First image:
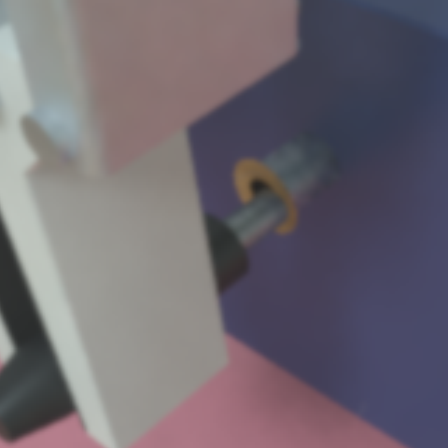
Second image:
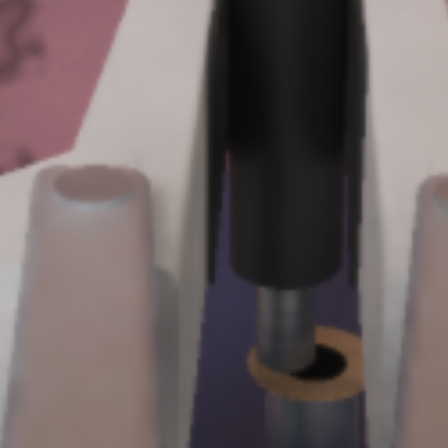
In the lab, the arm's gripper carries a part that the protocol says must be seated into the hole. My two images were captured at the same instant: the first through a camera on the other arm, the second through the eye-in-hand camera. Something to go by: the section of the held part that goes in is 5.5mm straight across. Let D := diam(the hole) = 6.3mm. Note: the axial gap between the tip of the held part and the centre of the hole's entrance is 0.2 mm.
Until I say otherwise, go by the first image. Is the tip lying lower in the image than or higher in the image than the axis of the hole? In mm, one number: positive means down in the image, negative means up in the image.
1.7

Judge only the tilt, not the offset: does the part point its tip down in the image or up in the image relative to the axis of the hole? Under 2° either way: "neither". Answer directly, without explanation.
neither

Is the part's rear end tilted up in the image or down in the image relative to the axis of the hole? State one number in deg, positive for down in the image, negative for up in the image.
0.4

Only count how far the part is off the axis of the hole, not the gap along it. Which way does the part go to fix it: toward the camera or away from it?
Away from the camera, 2.0 mm.

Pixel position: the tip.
(277, 203)

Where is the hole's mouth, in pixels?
(265, 196)

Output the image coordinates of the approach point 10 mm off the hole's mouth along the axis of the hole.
(214, 234)

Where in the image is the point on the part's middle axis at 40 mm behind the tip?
(52, 376)

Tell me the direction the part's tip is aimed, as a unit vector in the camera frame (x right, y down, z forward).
[0.65, -0.56, 0.52]

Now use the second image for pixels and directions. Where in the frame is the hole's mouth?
(313, 362)

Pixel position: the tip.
(285, 362)

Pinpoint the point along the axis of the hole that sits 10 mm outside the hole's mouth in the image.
(316, 270)

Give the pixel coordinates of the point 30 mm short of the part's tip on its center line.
(287, 67)

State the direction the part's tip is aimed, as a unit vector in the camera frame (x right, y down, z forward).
[0.00, 0.92, 0.40]

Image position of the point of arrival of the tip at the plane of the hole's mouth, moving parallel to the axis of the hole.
(285, 363)

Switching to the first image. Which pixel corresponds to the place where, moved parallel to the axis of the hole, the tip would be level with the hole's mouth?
(278, 202)
